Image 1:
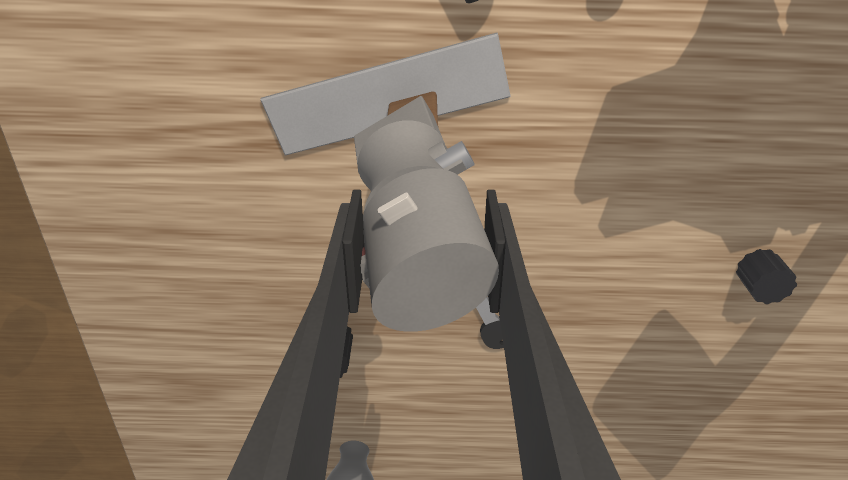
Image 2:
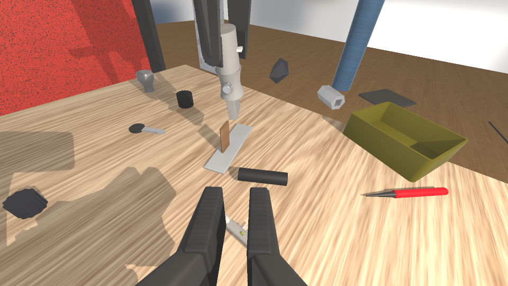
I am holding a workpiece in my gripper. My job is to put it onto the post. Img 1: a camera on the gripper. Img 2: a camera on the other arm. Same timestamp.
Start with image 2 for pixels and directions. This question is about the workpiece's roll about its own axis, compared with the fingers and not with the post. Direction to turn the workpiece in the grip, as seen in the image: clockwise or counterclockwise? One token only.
clockwise
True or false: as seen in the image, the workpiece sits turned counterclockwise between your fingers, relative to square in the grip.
True
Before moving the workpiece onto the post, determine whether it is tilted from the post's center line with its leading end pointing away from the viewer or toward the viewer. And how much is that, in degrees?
away, 5°
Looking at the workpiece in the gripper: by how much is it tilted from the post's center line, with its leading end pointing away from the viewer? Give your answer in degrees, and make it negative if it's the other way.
+5
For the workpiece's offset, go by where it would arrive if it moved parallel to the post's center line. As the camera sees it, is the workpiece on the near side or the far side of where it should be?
the near side
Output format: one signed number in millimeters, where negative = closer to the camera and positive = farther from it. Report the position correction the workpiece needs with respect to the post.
4.5
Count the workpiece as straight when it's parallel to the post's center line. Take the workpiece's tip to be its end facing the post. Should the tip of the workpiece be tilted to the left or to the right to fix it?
The tip should be tilted to the left.
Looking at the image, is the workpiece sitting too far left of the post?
No
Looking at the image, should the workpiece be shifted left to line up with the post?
Yes
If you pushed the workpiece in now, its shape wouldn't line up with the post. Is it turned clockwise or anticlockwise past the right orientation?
It's turned anticlockwise past it.
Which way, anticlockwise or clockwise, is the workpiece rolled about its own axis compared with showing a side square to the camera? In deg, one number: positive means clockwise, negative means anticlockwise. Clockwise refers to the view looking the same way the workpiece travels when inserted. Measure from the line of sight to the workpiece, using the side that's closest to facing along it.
+14
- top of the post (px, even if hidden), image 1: (410, 137)
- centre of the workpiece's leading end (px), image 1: (393, 125)
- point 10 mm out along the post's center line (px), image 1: (410, 149)
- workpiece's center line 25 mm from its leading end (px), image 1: (402, 161)
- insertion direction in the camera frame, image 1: [0.00, -0.55, 0.84]
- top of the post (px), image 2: (224, 124)
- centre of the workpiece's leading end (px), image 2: (235, 112)
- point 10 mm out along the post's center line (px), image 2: (224, 117)
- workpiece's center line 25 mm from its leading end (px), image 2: (232, 93)
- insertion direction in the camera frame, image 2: [-0.06, 0.76, 0.65]
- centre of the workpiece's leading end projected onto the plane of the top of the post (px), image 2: (235, 126)
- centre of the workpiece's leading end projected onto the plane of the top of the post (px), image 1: (395, 104)
